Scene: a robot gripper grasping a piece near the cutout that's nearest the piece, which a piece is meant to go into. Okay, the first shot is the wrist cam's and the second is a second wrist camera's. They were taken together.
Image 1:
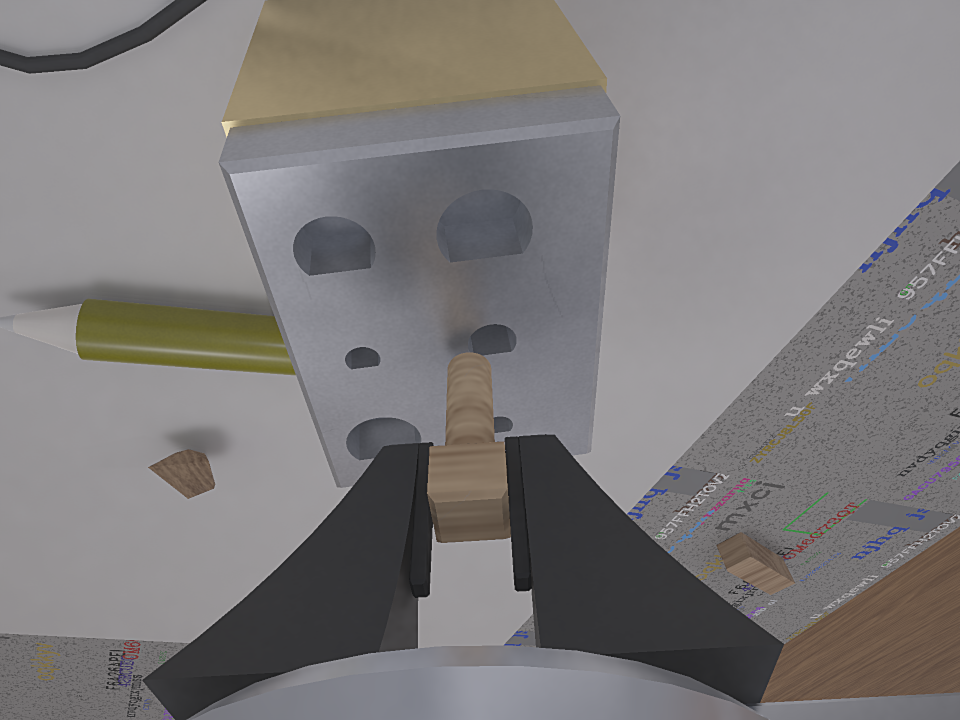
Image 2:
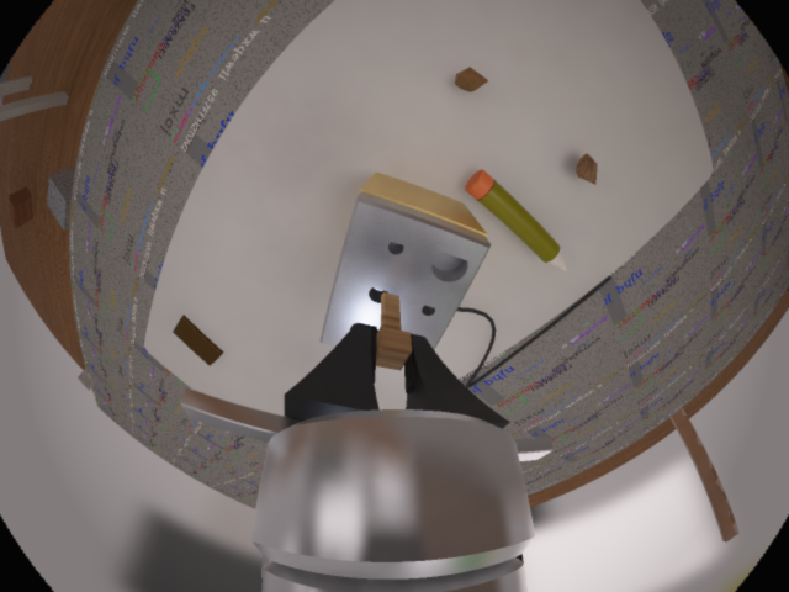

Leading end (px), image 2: [390, 297]
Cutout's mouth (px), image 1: [492, 343]
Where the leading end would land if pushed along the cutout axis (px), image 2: [390, 293]
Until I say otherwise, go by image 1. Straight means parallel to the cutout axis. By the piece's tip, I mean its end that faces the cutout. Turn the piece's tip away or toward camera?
toward
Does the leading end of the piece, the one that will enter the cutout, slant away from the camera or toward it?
away
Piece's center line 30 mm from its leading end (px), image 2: [390, 348]
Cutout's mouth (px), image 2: [378, 294]
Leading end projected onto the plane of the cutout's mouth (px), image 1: [467, 356]
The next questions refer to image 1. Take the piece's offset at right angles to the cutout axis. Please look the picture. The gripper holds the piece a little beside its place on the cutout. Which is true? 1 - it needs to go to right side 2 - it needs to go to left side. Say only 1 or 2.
1
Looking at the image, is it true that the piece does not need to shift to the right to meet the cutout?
No
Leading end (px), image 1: [469, 369]
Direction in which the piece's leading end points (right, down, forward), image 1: [-0.02, -0.63, 0.78]
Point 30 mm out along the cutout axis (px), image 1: [517, 466]
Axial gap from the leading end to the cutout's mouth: 3.8 mm
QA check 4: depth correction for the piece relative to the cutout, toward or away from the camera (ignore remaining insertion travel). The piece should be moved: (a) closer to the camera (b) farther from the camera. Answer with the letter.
a
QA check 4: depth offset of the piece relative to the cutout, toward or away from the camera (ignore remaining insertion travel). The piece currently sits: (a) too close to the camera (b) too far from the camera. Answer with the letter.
b
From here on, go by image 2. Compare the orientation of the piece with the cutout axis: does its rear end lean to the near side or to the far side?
Far side
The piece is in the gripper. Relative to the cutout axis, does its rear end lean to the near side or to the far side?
Far side
